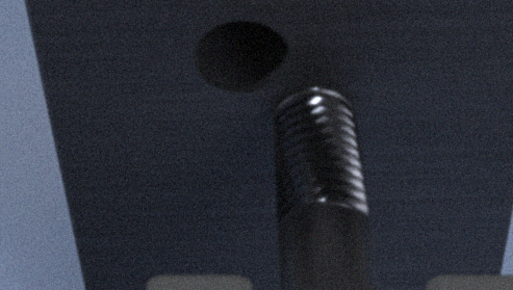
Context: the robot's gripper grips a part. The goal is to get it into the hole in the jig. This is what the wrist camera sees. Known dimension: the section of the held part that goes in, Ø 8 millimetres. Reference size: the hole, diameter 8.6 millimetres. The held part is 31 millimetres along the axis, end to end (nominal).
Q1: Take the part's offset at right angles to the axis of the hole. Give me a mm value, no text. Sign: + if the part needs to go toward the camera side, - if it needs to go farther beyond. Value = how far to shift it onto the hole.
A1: 7.5

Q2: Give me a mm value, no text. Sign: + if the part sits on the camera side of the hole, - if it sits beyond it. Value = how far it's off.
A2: -7.5

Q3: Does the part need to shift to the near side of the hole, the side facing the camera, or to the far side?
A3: near

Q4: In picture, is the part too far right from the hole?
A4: Yes

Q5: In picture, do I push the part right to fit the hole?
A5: No

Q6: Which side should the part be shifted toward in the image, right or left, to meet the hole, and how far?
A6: Left, 6.3 mm

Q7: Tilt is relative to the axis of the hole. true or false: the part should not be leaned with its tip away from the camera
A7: true
